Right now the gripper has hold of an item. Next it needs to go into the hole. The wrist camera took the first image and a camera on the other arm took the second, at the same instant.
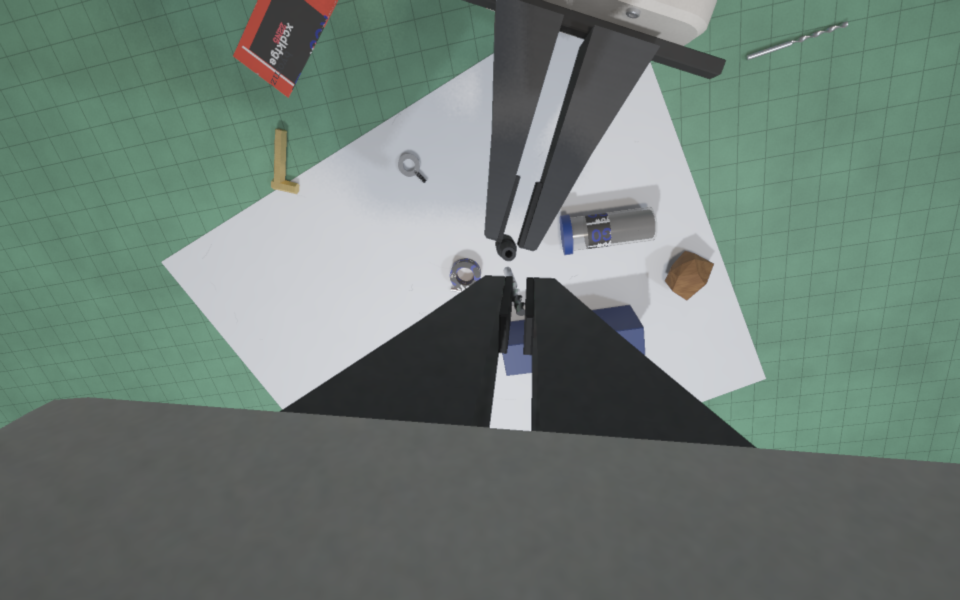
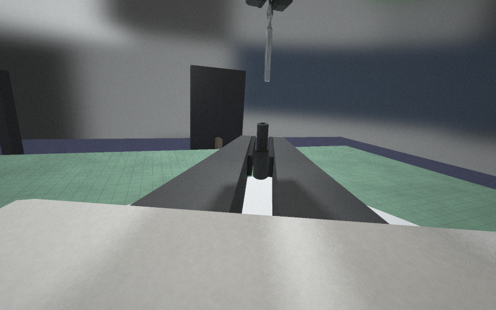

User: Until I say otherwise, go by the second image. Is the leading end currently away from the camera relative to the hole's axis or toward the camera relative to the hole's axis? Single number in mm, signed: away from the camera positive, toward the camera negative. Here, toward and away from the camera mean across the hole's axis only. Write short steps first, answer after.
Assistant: Leading end at (267, 81), hole at (262, 123)
Gap along the axis ≈ 22.5 mm
Pushed straight in, it lands at (264, 122)
Its miss has a component of 1.4 px away from the camera
Scale that way ≈ 0.46 px/mm
Offset = 1.4 / 0.46 = 3.0 mm
So: +3.0

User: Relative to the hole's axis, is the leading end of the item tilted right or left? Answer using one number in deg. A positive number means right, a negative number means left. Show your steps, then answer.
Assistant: Leading end at (267, 81)
30 mm back along its center line: (269, 16)
If it were straight, that would be at (270, 16)
The difference has a component of 0.6 px left
At about 2.07 px/mm, that's 0.6 / 2.07 = 0.3 mm
Its rear end leans asin(0.3 / 30) = 1° that way, so its leading end points right
So: +1

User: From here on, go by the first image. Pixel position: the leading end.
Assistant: (507, 270)

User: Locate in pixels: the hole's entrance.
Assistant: (508, 254)

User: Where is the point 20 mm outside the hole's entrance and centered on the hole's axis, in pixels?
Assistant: (512, 262)

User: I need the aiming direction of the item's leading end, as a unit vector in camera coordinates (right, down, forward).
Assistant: [-0.01, -0.25, 0.97]

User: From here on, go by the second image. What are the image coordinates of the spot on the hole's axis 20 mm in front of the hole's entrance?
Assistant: (264, 86)

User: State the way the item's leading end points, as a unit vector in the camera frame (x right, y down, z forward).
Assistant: [-0.01, 0.92, 0.39]

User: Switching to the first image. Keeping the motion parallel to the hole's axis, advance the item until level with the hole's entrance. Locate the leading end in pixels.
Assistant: (504, 260)

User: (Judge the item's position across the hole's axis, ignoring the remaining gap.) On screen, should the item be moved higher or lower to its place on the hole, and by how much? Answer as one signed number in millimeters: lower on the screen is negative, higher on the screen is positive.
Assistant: +2.7 mm
